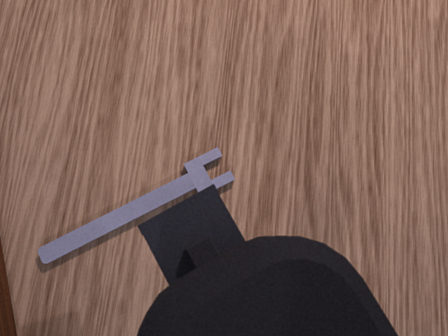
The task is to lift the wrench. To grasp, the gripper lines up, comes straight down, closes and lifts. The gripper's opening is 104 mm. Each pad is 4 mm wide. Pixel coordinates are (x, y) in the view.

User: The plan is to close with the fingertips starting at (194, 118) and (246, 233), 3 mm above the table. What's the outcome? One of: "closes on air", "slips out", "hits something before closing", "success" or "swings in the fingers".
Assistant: success
